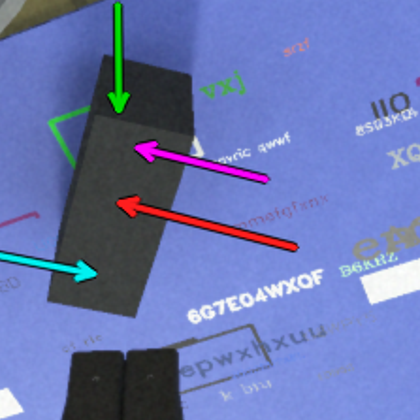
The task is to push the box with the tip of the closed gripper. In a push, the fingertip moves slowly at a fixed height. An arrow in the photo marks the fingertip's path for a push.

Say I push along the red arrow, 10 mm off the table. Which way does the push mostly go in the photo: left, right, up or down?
left

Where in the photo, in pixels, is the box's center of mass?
(119, 187)

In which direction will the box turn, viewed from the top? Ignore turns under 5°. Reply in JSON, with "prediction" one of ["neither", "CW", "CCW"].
{"prediction": "CW"}
